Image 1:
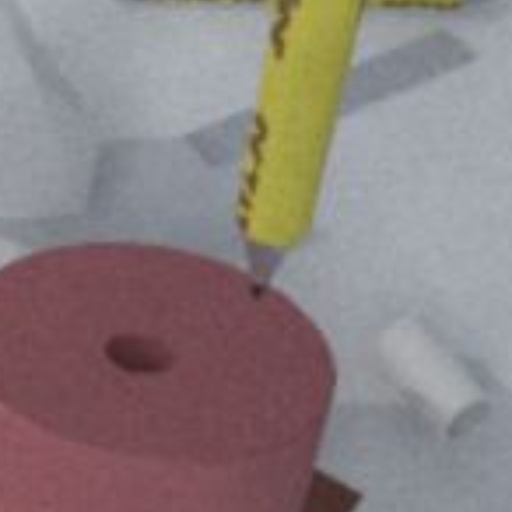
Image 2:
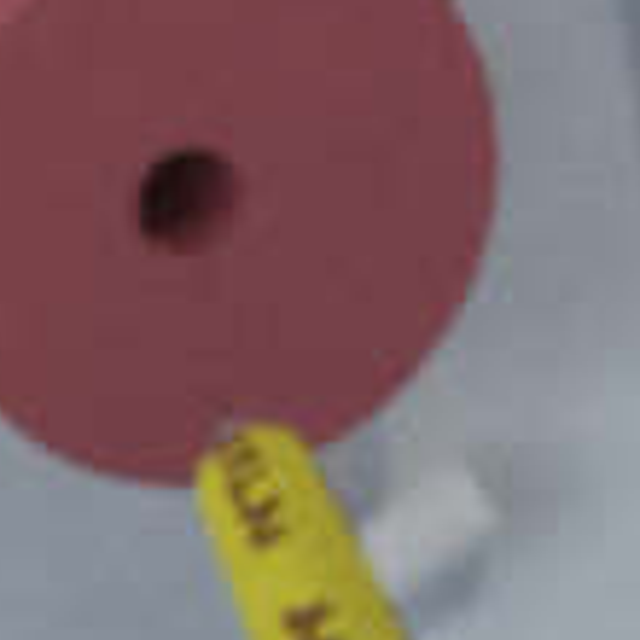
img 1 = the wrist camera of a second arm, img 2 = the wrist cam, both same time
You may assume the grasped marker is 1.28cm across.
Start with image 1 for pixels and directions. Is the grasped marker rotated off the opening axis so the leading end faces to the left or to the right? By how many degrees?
right, 1°
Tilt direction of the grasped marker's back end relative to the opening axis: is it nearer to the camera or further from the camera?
nearer
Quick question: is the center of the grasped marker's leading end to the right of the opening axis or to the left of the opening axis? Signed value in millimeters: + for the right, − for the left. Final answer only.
19
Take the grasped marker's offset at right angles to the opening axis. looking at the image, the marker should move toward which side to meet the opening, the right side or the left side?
the left side
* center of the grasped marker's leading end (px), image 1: [256, 296]
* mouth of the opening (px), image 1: [139, 353]
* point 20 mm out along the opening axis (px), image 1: [154, 262]
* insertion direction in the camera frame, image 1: [-0.13, 0.82, 0.56]
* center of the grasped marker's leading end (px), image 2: [226, 414]
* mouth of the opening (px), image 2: [189, 202]
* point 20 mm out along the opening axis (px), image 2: [253, 257]
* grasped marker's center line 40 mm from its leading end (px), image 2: [305, 589]
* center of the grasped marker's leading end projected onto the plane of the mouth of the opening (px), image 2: [173, 355]
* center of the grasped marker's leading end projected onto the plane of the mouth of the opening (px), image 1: [238, 376]
